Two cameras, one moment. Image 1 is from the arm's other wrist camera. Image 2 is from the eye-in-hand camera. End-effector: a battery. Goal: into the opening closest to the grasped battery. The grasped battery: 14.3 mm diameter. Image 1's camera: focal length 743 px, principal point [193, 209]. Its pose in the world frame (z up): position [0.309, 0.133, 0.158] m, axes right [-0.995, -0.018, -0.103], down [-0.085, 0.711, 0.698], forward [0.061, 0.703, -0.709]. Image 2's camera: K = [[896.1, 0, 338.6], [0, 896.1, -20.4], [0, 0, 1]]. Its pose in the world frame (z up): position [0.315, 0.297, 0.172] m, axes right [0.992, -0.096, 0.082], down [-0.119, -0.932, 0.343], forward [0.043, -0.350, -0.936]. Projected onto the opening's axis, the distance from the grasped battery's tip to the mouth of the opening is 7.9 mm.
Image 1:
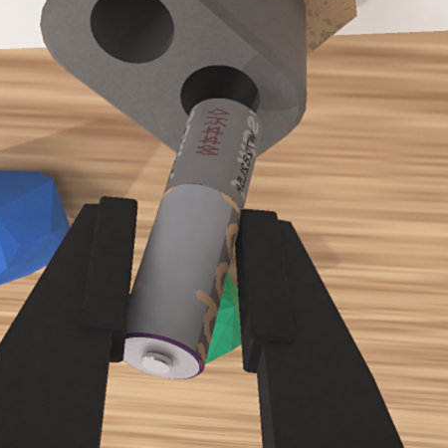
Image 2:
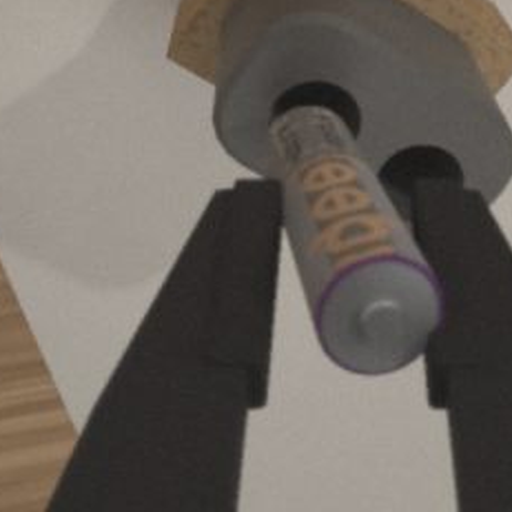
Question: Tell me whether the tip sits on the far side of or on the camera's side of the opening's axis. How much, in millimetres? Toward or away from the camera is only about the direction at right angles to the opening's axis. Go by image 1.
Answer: 0.1 mm to the far side
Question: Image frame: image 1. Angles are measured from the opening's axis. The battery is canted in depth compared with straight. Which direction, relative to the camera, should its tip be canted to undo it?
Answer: Away from the camera
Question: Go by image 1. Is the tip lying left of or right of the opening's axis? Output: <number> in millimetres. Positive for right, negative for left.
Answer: 1.8
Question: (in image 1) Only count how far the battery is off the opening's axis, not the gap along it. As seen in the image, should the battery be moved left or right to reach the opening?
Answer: Left
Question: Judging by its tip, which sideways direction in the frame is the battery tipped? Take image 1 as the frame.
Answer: Right
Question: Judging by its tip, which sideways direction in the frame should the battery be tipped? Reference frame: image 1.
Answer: Left
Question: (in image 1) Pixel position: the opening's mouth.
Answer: [219, 98]
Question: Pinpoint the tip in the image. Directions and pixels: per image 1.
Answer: [225, 124]
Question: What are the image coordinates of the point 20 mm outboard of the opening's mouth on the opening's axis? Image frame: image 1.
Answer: [211, 164]
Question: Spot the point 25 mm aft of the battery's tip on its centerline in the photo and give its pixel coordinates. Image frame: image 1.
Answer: [195, 228]
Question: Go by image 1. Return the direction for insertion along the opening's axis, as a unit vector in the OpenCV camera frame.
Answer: [0.10, -0.70, 0.71]
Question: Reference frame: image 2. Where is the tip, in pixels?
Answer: [306, 147]
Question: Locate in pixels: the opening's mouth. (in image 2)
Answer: [315, 122]
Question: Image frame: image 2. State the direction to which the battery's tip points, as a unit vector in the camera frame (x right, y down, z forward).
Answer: [-0.19, -0.19, 0.96]
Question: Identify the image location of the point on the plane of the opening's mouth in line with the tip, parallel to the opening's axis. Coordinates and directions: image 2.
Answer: [304, 123]
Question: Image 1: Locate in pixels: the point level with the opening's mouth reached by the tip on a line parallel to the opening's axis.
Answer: [228, 100]
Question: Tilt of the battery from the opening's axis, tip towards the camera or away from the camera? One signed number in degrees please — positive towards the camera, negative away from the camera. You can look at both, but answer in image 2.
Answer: -9
